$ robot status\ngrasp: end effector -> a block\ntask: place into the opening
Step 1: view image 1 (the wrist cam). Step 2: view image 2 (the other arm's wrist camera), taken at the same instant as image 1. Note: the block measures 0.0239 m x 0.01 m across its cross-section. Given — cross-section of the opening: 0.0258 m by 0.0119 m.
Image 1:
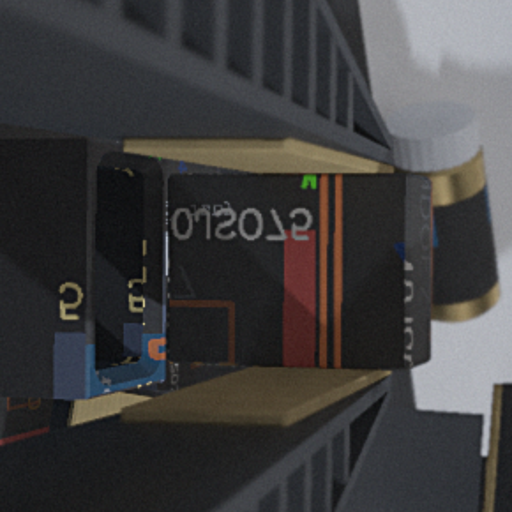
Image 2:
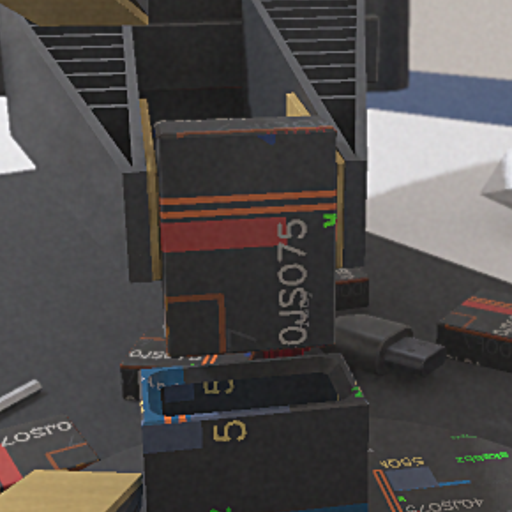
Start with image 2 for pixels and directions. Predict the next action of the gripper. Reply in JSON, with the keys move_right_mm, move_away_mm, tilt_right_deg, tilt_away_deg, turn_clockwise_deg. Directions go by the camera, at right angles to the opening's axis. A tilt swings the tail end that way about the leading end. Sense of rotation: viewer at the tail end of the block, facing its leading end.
{"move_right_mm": -0.1, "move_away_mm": 0.5, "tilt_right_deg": 0, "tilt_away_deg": 0, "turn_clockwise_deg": 0}

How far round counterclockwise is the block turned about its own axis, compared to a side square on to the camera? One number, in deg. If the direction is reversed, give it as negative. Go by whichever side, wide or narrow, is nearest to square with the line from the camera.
+7
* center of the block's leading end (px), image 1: (185,268)
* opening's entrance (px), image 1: (130,267)
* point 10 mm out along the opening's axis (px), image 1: (202,268)
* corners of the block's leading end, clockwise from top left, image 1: (167,177), (202,181), (202,352), (167,359)
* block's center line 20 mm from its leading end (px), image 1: (332,269)
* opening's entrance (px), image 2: (248,384)
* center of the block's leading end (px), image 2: (248,339)
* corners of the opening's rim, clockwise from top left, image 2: (158,375), (326,360), (343,394), (162,411)
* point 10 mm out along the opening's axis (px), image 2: (247,321)
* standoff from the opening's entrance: 7.4 mm
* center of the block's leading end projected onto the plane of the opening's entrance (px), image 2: (249,386)
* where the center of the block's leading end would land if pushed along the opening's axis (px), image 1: (133,267)
